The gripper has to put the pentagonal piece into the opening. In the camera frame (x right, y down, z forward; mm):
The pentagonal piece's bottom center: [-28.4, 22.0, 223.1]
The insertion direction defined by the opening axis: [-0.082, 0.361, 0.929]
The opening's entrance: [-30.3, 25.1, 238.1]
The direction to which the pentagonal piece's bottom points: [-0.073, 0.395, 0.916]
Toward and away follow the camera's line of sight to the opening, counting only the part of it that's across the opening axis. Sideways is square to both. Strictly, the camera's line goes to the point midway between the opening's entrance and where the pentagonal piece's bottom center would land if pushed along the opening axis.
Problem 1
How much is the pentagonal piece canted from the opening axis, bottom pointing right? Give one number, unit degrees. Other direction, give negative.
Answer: 0

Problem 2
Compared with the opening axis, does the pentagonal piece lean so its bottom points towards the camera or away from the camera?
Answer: Towards

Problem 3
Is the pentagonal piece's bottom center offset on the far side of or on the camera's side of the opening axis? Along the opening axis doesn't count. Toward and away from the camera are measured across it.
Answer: Camera's side
